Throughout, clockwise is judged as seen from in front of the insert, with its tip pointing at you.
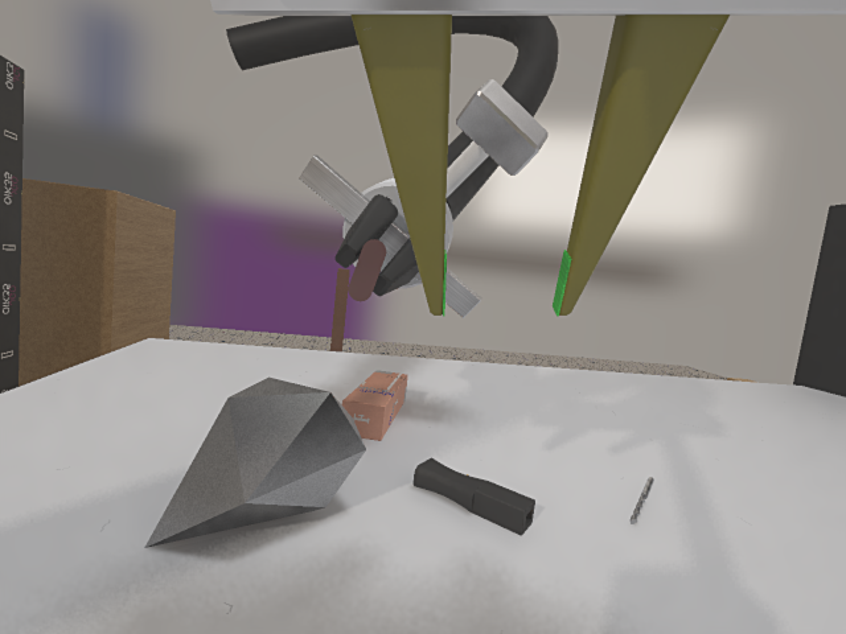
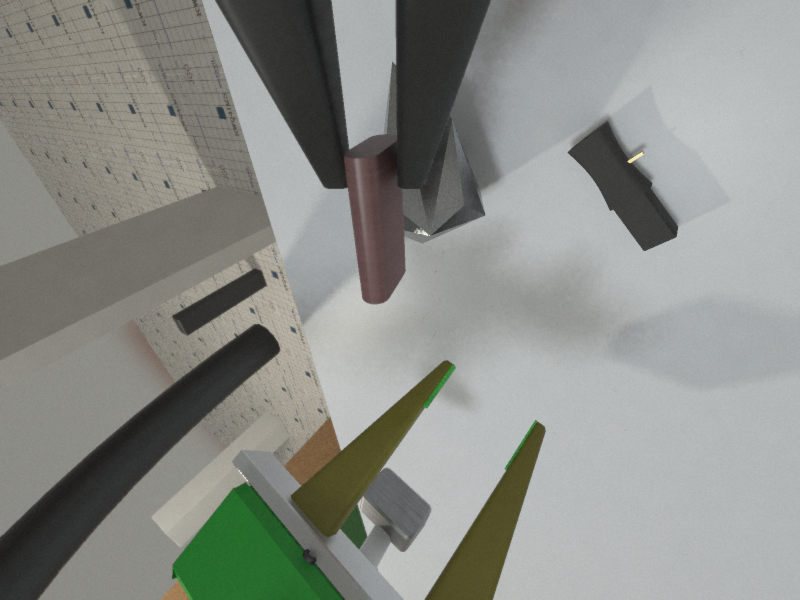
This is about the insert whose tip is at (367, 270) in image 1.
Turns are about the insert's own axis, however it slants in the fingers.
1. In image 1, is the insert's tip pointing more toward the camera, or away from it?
Toward

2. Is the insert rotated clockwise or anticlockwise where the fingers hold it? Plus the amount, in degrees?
Anticlockwise, 19.4°

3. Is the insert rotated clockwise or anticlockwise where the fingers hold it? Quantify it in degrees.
Anticlockwise, 19.4°
